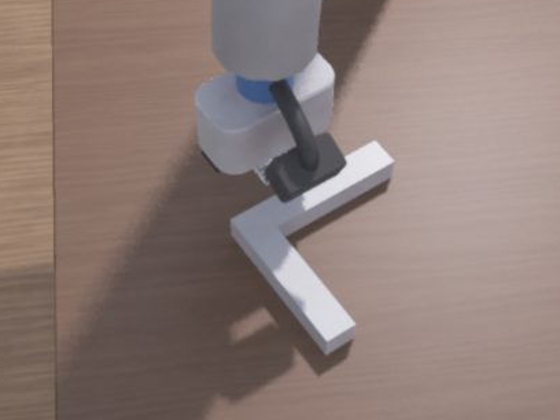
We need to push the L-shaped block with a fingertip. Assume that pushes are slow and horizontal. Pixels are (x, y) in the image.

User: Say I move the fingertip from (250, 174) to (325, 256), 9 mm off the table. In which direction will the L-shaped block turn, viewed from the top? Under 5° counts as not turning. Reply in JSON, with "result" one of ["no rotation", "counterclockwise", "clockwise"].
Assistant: {"result": "no rotation"}
